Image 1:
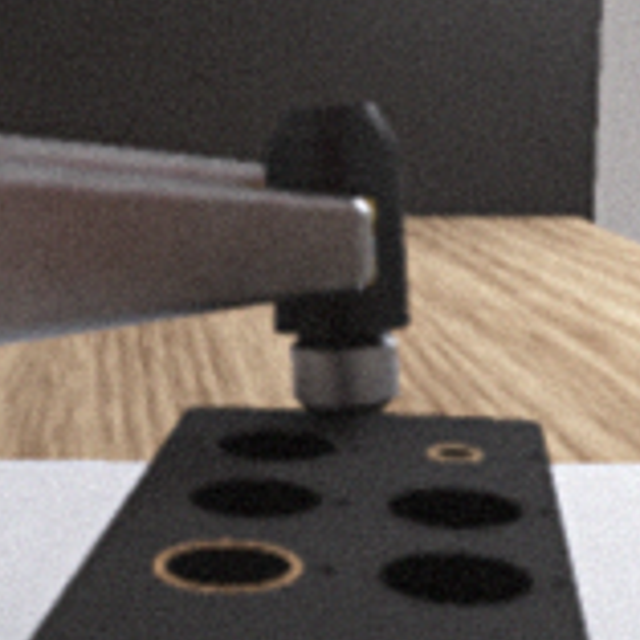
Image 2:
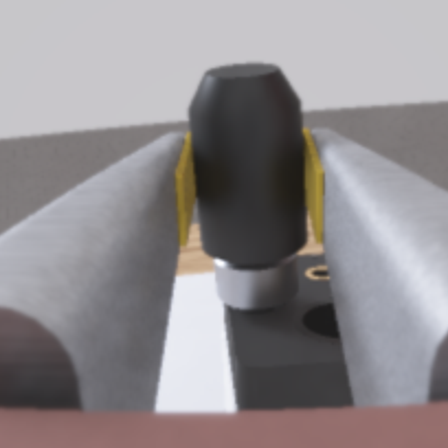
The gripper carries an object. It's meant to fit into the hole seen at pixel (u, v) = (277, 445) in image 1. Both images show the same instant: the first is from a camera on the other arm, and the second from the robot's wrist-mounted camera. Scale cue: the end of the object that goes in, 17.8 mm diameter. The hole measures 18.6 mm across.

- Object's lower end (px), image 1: (347, 410)
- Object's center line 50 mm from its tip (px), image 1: (329, 108)
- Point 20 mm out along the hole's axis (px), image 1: (278, 319)
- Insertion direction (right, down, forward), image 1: [-0.01, 0.99, 0.12]
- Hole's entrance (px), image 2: (346, 319)
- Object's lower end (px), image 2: (258, 299)
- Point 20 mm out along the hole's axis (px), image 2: (347, 228)
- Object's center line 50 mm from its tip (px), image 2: (242, 71)
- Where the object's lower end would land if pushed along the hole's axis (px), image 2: (258, 306)
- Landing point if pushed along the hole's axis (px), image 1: (347, 420)
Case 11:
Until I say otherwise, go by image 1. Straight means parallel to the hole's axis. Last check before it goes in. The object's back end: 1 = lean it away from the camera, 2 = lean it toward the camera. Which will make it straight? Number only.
2
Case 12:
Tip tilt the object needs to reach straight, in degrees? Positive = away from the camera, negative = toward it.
+3.0°
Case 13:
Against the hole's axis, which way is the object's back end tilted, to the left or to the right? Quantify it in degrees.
Left, 4.5°
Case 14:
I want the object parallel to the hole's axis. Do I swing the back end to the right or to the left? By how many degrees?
Right, 4.5°
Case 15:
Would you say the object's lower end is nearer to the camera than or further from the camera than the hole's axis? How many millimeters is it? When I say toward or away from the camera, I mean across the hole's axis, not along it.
Further, 16.5 mm
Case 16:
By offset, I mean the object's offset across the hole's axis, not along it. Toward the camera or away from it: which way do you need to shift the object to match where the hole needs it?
Toward
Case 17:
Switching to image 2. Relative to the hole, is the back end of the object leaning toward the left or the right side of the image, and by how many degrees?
Toward the left side, 1.8 degrees
